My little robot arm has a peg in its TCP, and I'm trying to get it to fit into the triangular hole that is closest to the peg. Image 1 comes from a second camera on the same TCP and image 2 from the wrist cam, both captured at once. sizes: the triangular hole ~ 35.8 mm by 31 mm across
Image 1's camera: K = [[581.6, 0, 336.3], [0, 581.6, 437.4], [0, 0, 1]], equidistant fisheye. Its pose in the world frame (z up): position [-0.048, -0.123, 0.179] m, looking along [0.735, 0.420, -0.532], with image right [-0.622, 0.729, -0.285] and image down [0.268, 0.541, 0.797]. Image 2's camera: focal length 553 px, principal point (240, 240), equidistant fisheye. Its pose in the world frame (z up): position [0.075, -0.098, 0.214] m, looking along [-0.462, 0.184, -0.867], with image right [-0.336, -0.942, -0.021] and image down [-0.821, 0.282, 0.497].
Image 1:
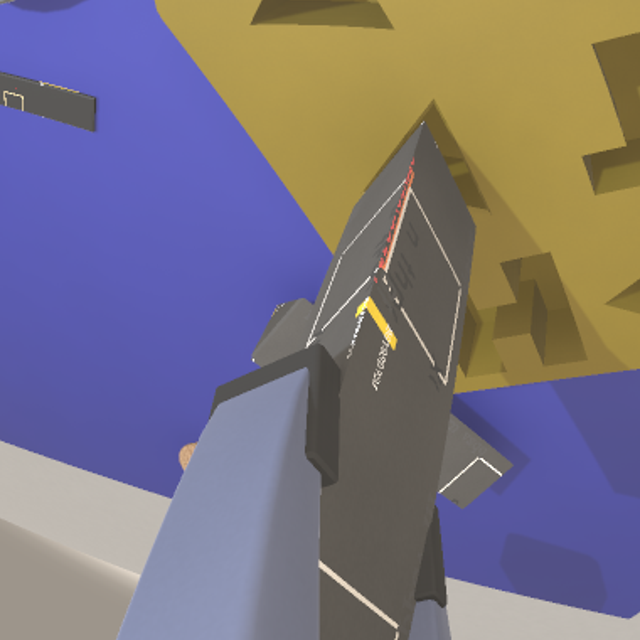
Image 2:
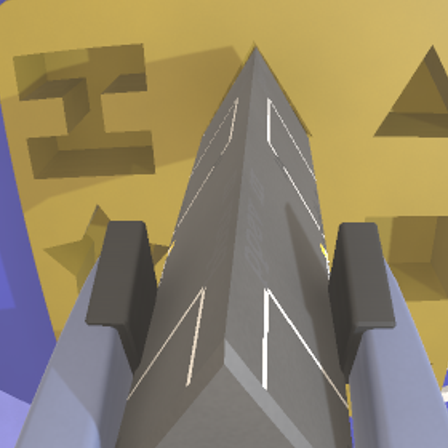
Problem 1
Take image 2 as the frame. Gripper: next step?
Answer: Swing the peg's back end 2 degrees toward the viewer, pivoting on its tip. Shift the peg 1.9 mm away from the viewer. Then slide it straight in.
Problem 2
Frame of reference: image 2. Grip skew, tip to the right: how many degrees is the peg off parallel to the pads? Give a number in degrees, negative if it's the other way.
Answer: 2
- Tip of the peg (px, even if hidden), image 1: (418, 183)
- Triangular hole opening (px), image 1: (428, 170)
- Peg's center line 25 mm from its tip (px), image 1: (404, 234)
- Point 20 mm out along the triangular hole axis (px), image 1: (415, 206)
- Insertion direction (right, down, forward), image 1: [0.28, -0.80, 0.53]
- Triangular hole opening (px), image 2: (255, 106)
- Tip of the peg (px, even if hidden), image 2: (255, 106)
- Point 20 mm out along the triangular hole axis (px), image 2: (256, 124)
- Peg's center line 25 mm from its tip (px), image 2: (253, 134)
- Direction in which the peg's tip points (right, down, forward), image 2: [0.05, -0.53, 0.85]
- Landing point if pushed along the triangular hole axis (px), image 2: (255, 101)
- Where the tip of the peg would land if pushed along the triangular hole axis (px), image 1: (422, 172)
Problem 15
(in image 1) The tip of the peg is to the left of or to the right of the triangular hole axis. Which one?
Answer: Left
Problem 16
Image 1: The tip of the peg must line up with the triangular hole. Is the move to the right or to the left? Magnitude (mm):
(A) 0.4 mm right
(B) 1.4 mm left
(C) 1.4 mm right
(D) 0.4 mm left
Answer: C
